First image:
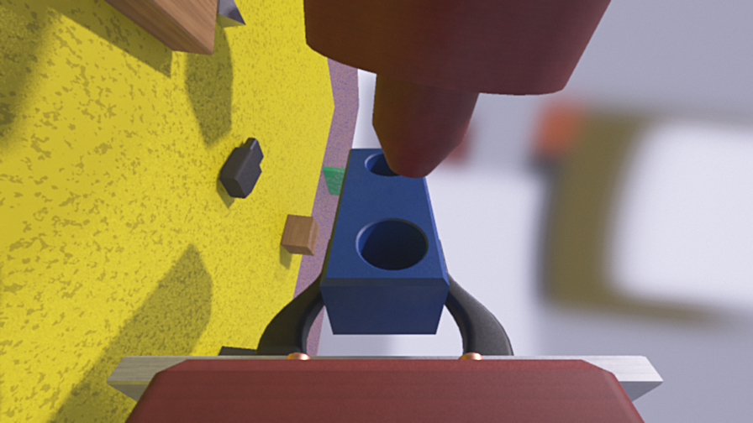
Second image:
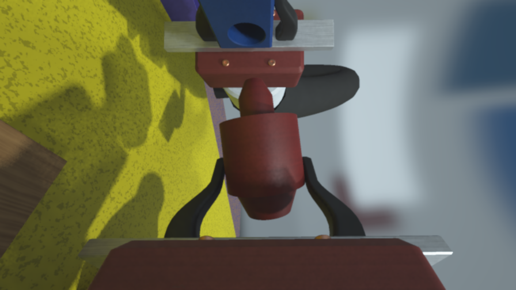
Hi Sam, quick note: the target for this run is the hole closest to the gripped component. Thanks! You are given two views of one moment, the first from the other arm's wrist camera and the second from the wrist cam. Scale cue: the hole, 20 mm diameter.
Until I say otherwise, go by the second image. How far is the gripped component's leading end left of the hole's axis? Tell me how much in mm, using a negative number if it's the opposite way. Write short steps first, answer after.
Tip at (253, 81), hole at (246, 35)
Gap along the axis ≈ 25.2 mm
Pushed straight in, it lands at (253, 35)
Its miss has a component of 6.5 px right
Scale that way ≈ 1.81 px/mm
Offset = 6.5 / 1.81 = 3.6 mm
Answer: -3.6
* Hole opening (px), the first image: (392, 241)
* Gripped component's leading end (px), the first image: (409, 166)
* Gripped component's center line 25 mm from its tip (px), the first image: (437, 36)
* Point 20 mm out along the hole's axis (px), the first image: (393, 184)
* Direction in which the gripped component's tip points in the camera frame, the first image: [-0.12, 0.75, 0.65]
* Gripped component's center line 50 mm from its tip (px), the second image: (264, 170)
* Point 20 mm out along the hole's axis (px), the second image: (246, 71)
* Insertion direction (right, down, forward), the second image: [0.00, -1.00, -0.01]
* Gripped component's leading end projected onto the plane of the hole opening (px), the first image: (404, 242)
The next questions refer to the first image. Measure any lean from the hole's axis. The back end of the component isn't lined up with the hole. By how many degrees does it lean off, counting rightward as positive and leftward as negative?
+7°
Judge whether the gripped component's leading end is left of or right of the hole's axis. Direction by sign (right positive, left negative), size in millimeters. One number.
3.6
